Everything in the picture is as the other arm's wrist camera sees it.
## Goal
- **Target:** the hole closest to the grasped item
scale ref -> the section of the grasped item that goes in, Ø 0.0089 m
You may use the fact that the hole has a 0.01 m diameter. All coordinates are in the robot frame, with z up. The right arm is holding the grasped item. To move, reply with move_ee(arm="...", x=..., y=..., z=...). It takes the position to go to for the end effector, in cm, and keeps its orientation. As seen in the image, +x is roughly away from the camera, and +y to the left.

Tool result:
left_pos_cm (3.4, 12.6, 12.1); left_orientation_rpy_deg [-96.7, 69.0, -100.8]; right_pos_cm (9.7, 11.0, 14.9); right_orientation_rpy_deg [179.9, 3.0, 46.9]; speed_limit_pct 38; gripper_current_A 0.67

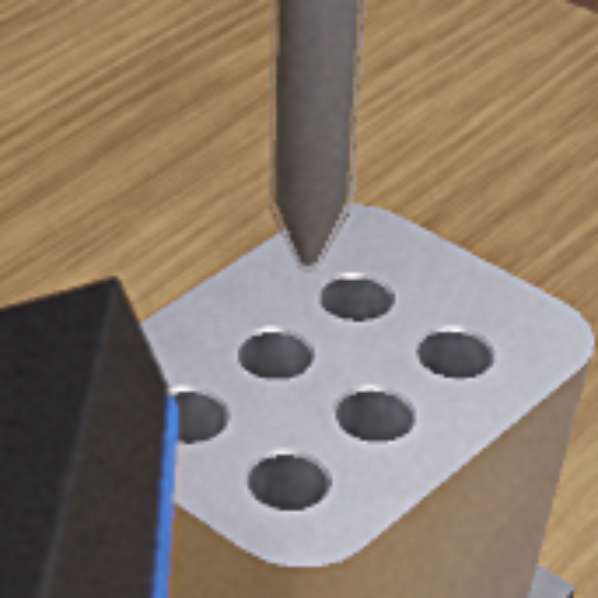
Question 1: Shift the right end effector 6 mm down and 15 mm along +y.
move_ee(arm="right", x=9.7, y=12.5, z=14.3)
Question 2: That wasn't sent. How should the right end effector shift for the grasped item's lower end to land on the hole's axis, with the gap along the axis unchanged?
move_ee(arm="right", x=10.0, y=11.0, z=14.9)
